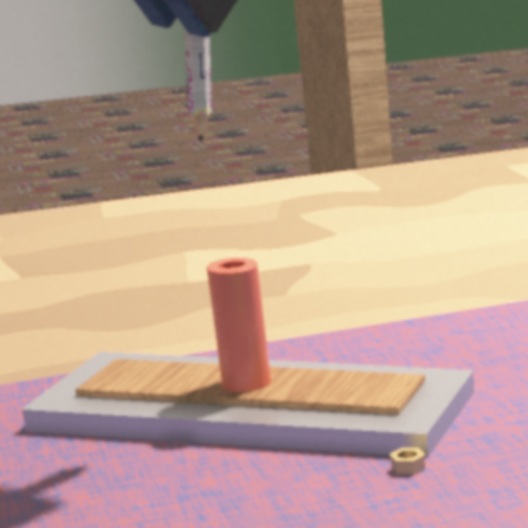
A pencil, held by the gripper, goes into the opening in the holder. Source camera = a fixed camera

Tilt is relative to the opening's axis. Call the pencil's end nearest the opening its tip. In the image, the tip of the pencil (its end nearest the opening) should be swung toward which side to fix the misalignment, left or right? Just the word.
right
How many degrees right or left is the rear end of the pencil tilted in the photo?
5° right.
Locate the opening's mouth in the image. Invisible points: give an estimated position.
x=231, y=264
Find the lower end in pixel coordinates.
x=200, y=141
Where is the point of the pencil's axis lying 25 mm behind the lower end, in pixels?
x=198, y=61
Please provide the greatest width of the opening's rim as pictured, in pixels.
28 px
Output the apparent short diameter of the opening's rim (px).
8 px
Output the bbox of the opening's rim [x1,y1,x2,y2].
[217, 260, 245, 268]
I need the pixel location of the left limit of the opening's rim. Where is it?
x=217, y=265
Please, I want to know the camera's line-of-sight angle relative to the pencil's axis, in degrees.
74°
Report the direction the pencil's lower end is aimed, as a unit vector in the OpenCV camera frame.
[-0.06, 0.85, 0.53]
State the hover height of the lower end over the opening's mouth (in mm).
40.5 mm
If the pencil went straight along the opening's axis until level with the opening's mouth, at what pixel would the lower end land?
x=216, y=265
